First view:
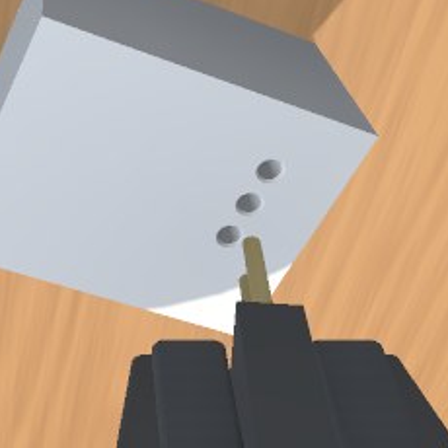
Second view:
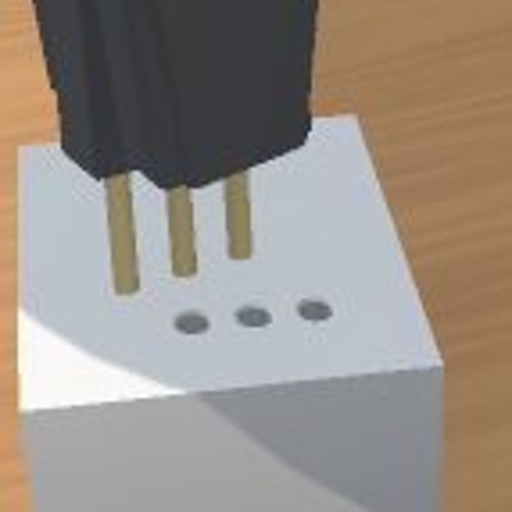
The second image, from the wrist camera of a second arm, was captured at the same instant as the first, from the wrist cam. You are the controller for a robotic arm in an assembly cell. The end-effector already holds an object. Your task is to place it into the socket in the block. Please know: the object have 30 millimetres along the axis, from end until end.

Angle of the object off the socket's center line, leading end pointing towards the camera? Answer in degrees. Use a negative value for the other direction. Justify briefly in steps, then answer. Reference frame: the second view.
Leading end at (184, 271)
10 mm back along its center line: (176, 157)
If it were straight, that would be at (177, 165)
The difference has a component of 8.7 px away from the camera
At about 6.72 px/mm, that's 8.7 / 6.72 = 1.3 mm
Its back end leans asin(1.3 / 10) = 7° that way, so its leading end points towards the camera
Answer: 7
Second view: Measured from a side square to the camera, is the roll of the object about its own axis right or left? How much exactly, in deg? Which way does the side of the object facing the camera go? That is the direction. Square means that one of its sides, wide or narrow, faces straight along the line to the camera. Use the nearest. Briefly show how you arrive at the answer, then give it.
Across its leading end, its midline runs from (116, 292) to (250, 251)
Square to the camera, that would run from (109, 277) to (259, 265)
So it's rolled about 25° right
Answer: 25 degrees right
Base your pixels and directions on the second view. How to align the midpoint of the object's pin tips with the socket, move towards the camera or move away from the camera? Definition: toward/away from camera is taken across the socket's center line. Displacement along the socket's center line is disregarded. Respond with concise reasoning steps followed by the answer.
The second view: leading end at (184, 271), socket at (255, 315)
The first view: leading end at (247, 280), socket at (249, 204)
Let g be the gap along the axis, d the offset away from the second view's camera, and s the offset to the right in the second view
s ≈ -5.5 mm
In the second view it looks 3.7 mm out along the axis: 0.8 g + 0.6 d + 0.01 s = 3.7
In the first view it looks 7.5 mm out along the axis: 0.68 g - 0.54 d - 0.5 s = 7.5
Solving: g = 5.8 mm, d = -1.5 mm
Answer: Away
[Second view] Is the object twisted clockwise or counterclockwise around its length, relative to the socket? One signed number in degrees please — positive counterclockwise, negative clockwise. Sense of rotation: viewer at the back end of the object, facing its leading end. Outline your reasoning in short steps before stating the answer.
Across its leading end, its midline runs from (116, 292) to (250, 251)
Matched to the socket, that would run from (109, 279) to (259, 264)
So it's rolled about 23° counterclockwise
Answer: 23
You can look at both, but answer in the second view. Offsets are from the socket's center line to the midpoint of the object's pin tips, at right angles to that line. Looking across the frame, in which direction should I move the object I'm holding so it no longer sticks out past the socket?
To the right.
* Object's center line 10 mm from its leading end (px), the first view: (260, 356)
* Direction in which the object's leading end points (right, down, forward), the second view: [0.05, 0.93, 0.37]
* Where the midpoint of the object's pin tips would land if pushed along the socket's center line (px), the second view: (188, 330)
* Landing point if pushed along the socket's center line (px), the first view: (236, 242)
